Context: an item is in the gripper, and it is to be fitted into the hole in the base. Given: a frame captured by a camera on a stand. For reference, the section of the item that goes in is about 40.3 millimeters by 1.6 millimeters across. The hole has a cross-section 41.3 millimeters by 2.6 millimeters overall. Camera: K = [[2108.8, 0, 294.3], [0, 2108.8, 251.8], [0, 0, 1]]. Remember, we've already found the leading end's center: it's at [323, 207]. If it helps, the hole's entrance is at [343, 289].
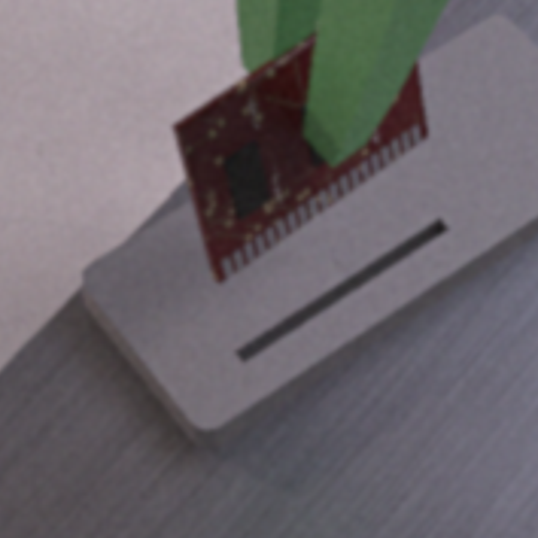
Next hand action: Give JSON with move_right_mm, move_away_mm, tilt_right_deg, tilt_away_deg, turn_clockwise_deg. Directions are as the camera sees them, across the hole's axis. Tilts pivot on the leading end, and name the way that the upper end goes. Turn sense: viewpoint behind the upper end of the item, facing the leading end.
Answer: {"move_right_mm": 3.9, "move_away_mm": 3.1, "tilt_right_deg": 10, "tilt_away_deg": -12, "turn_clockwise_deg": 4}
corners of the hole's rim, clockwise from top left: [234, 351], [440, 217], [449, 228], [243, 363]
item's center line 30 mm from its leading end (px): [292, 55]
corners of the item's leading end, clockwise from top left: [213, 279], [421, 133], [428, 138], [220, 285]
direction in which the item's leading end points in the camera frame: [0.15, 0.67, 0.72]
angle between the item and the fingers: 24.0°
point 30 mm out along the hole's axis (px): [351, 189]

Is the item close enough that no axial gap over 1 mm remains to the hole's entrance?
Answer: no
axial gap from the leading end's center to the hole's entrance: 30 mm
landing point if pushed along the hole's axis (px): [318, 304]
